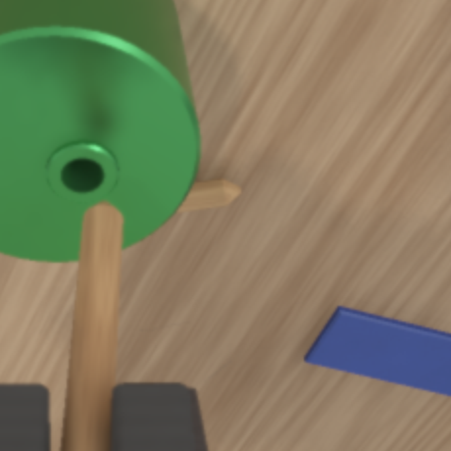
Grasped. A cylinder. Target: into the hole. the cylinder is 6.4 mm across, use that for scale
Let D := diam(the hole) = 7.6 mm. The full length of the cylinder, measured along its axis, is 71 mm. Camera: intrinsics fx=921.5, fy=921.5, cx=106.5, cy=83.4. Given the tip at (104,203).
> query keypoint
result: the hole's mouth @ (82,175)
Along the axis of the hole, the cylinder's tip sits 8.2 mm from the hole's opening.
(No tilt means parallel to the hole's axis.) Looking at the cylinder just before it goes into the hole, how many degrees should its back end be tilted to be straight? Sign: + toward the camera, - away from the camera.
+2.1°

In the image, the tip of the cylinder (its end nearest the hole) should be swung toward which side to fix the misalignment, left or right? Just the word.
left

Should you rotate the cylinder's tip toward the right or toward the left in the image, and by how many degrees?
Toward the left, 4.1°
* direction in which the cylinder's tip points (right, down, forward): [0.05, -0.56, 0.83]
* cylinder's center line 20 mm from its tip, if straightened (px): (107,292)
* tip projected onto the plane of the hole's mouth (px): (103,173)
